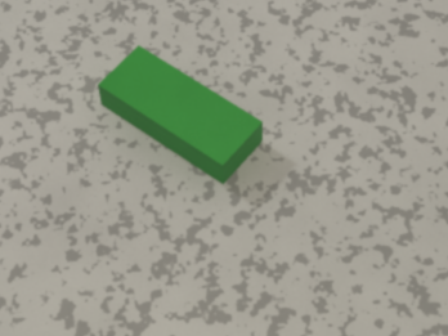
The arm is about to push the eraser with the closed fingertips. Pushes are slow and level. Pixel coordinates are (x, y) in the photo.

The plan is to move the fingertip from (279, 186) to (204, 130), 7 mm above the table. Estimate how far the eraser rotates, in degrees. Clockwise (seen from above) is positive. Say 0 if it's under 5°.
0

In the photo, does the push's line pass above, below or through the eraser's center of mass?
Through it

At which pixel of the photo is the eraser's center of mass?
(179, 113)

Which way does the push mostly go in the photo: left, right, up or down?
left
